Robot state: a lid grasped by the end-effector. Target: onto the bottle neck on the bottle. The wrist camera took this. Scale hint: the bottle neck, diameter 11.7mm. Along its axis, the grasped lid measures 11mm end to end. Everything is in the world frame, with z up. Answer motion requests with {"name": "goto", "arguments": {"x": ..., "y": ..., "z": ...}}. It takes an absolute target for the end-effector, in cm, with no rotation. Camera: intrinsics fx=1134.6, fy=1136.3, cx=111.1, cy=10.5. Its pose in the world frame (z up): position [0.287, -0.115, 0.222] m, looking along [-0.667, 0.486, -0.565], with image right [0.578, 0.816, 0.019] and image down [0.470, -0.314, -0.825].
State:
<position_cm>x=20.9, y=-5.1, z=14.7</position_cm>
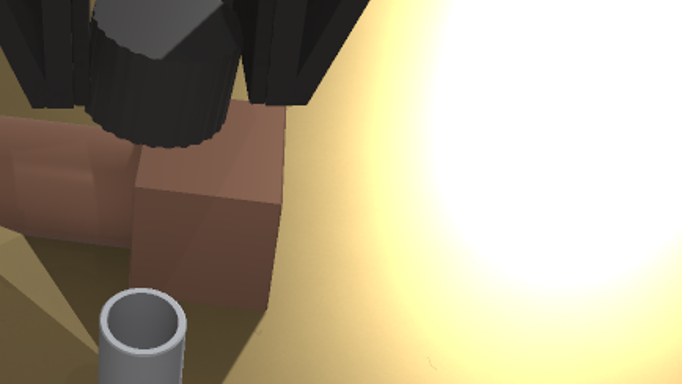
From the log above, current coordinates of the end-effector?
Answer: x=20.9, y=-5.1, z=14.7
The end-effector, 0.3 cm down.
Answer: {"name": "goto", "arguments": {"x": 20.9, "y": -5.1, "z": 14.4}}
